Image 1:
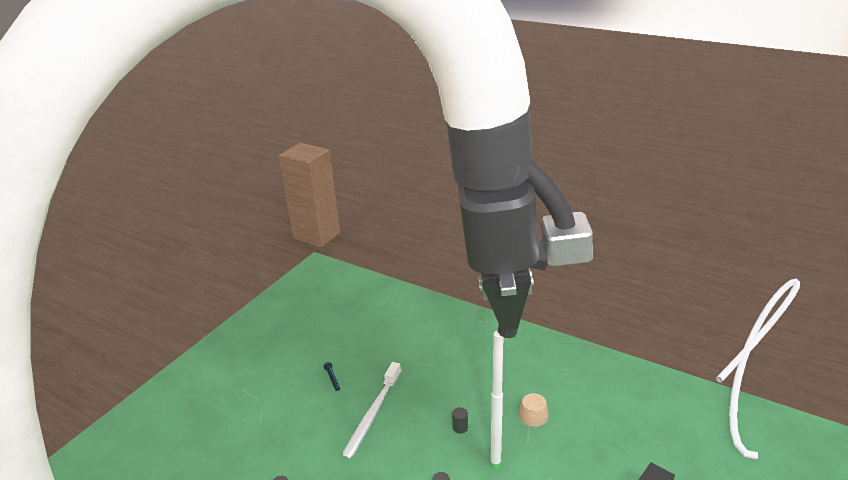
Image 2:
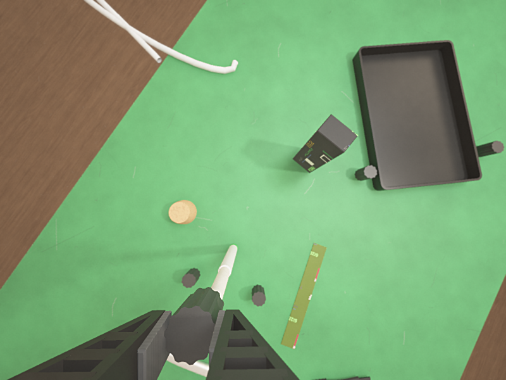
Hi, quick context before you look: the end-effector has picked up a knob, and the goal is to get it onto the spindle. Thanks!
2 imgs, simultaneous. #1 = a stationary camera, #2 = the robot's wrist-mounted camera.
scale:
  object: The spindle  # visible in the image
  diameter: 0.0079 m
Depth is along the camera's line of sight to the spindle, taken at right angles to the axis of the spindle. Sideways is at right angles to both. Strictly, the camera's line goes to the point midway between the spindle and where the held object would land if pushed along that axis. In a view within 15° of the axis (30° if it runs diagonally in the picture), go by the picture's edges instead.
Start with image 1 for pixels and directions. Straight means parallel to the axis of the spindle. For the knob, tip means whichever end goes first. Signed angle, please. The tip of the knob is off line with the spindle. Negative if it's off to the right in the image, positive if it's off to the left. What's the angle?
6°

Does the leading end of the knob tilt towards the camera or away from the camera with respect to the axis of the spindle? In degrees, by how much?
0°

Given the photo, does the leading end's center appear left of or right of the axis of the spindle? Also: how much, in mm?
right, 7 mm

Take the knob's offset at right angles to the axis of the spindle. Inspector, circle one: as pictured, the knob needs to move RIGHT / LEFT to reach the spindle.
Left
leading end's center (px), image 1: (507, 332)
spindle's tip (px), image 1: (498, 333)
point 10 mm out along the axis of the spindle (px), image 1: (498, 323)
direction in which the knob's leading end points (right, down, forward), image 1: [-0.07, 0.83, 0.56]
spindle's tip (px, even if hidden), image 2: (204, 324)
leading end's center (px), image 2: (204, 307)
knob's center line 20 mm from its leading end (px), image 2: (191, 333)
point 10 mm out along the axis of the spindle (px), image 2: (198, 341)
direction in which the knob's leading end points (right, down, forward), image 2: [-0.04, 0.21, 0.98]
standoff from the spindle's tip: 1 mm
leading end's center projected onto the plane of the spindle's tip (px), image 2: (205, 306)
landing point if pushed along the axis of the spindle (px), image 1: (507, 333)

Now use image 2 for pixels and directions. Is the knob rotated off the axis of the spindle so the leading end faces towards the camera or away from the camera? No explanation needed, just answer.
away

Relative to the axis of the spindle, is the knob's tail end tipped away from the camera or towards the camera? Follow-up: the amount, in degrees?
towards, 6°
